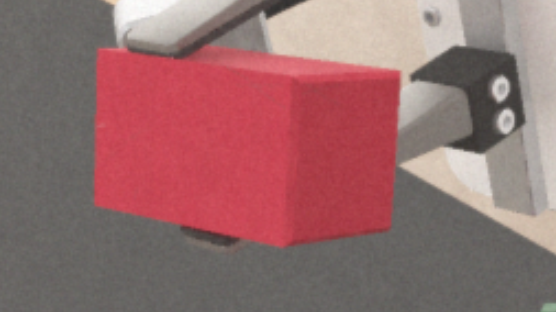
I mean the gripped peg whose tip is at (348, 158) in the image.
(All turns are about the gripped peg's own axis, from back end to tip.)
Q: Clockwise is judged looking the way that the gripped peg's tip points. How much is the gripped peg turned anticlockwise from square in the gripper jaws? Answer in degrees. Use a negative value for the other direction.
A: 24

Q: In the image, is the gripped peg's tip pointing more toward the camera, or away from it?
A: Toward

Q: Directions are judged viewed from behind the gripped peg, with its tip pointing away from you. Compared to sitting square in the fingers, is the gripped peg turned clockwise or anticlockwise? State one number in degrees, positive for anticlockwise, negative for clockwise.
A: 24

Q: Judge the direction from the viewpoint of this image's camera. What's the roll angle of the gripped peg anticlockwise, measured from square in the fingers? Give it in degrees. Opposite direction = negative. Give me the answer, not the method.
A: -24
